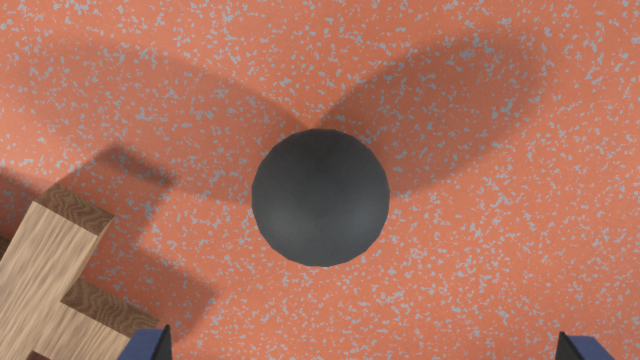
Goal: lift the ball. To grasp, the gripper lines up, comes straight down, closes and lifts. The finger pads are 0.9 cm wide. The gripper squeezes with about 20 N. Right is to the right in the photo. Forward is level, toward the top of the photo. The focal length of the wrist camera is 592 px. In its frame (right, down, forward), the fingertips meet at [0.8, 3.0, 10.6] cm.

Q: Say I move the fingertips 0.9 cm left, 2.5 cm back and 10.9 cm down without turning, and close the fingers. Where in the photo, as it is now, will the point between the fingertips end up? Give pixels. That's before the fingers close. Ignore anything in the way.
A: [315, 231]

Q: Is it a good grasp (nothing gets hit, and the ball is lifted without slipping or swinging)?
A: Yes.

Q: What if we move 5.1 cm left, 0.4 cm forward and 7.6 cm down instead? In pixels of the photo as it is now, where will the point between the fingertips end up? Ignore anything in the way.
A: [172, 186]

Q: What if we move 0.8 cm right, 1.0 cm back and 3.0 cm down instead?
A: [389, 311]
